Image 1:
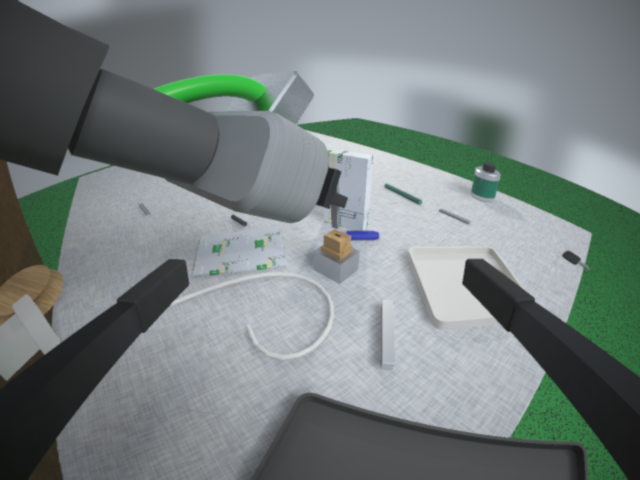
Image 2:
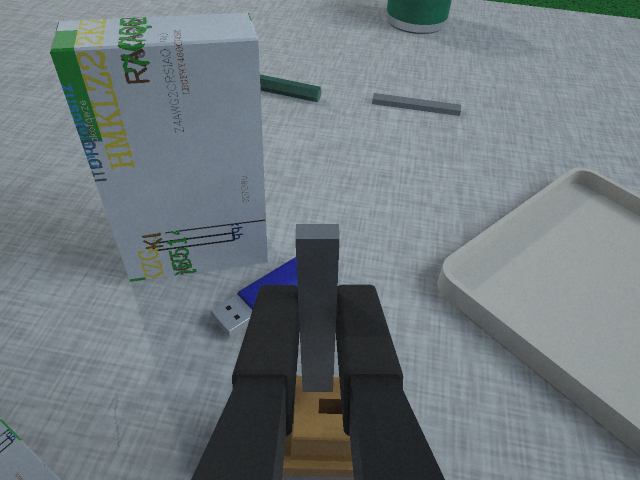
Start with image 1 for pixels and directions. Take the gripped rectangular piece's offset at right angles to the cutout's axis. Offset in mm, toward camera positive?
-4.5 mm
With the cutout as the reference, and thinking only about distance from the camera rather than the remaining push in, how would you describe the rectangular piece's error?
Further from the camera than the target
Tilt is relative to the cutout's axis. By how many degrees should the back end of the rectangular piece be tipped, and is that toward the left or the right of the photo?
2°, toward the right.
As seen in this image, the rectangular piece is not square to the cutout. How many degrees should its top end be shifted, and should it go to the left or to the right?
2 degrees, to the right
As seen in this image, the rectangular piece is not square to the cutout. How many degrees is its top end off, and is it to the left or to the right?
2 degrees, to the left
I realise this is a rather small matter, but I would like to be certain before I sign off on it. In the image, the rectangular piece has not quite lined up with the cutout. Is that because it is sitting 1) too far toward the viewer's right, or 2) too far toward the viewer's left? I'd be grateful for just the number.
2
